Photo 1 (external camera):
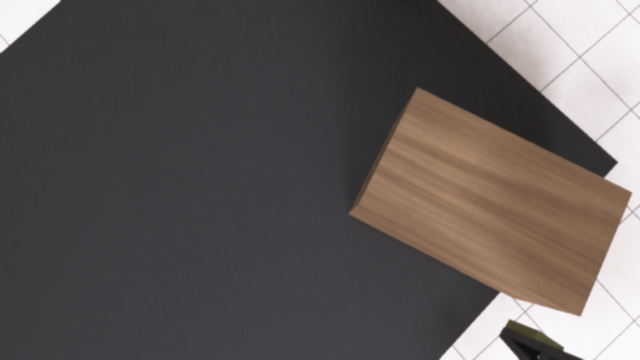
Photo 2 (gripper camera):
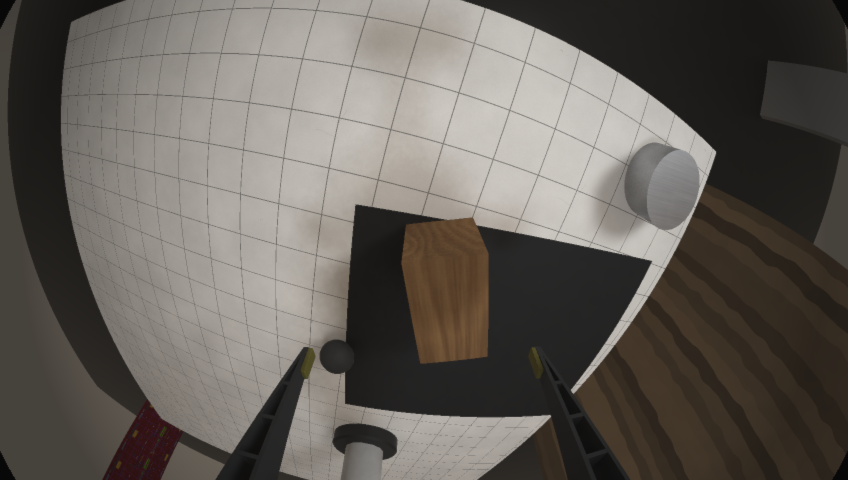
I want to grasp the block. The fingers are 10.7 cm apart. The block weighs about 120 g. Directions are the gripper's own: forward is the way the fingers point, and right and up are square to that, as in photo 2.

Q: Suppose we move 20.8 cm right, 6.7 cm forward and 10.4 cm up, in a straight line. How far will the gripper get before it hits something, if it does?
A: All the way
